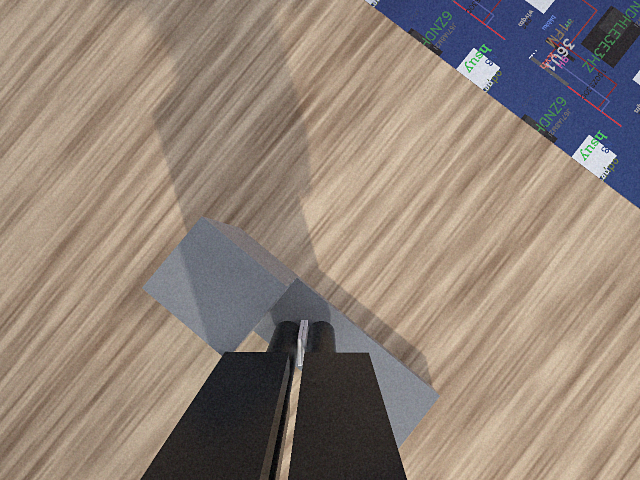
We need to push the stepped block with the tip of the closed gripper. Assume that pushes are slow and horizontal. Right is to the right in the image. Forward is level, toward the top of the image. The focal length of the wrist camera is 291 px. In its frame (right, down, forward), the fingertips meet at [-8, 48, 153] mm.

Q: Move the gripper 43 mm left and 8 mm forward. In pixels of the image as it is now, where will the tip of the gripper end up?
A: [223, 316]

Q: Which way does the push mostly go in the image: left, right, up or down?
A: left

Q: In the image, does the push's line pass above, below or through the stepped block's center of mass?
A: Below it

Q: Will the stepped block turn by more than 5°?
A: Yes
